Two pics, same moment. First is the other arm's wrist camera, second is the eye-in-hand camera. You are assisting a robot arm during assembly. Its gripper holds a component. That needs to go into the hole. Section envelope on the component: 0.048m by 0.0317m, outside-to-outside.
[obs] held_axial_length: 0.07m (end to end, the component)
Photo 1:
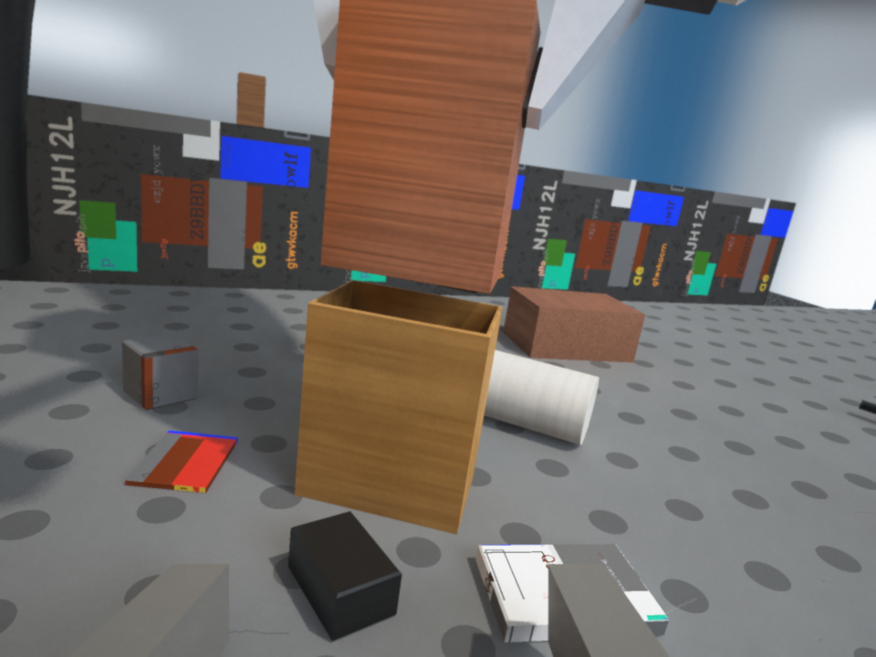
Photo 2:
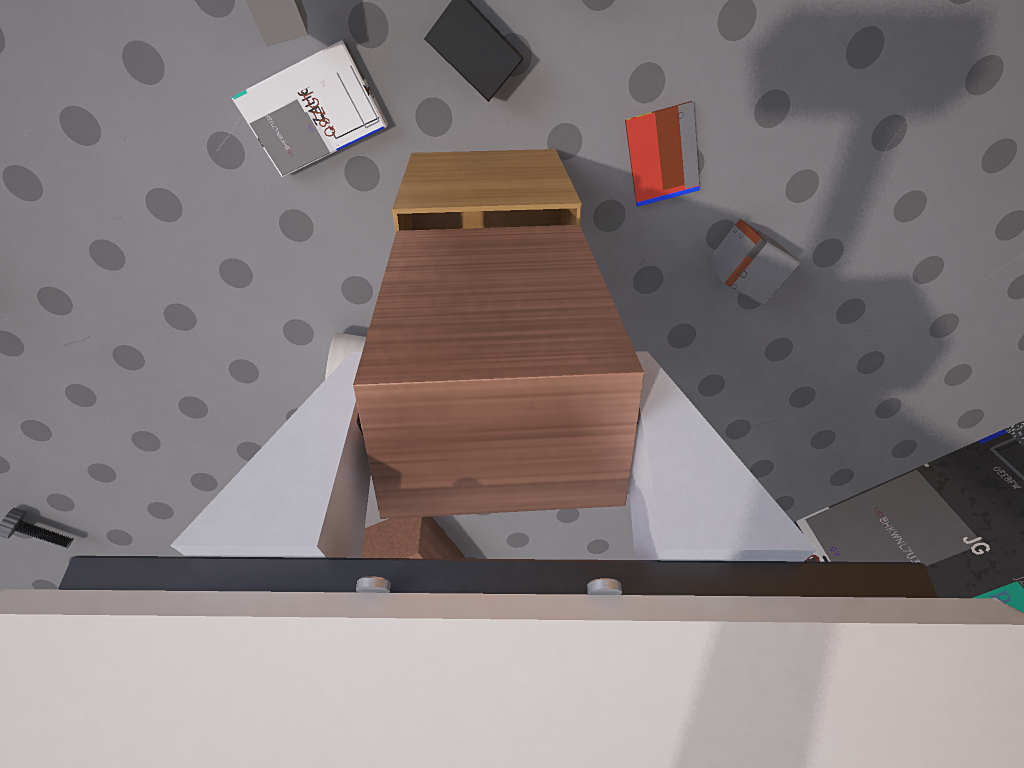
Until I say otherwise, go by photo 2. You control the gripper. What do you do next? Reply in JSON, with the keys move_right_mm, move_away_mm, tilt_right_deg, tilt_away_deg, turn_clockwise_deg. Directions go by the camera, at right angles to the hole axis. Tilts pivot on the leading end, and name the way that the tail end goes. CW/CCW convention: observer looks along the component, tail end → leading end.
{"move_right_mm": 0.0, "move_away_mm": 0.1, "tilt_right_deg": 0, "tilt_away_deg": 0, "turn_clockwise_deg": 0}
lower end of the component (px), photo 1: (416, 269)
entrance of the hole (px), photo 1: (412, 304)
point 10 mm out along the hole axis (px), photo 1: (416, 272)
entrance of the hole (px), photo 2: (489, 267)
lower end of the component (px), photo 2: (490, 283)
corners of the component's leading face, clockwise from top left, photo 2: (396, 230), (579, 224), (573, 329), (410, 336)
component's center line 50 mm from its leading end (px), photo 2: (497, 386)
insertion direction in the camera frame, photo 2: [-0.06, -0.57, 0.82]
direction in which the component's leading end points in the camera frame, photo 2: [-0.06, -0.57, 0.82]
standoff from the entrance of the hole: 10.7 mm
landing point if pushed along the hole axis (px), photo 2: (489, 267)
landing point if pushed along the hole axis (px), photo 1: (412, 304)
